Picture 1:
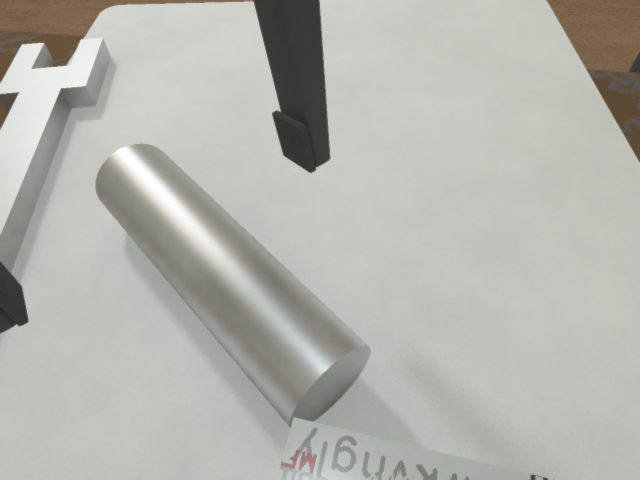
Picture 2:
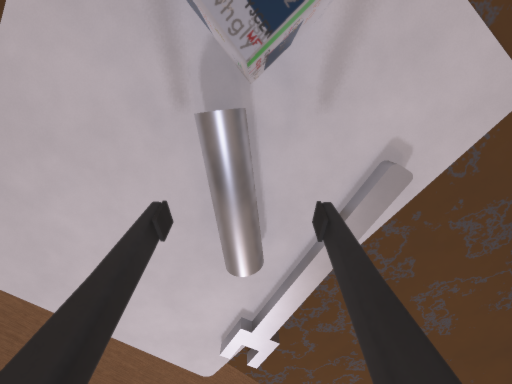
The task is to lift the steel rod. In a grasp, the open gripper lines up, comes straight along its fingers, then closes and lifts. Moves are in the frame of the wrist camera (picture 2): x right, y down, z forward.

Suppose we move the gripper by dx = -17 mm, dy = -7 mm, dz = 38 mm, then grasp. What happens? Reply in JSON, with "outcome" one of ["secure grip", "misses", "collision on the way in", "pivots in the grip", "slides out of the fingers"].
{"outcome": "secure grip"}

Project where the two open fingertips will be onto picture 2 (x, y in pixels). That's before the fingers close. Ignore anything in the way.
(169, 197) and (278, 197)

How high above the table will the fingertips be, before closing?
11 mm
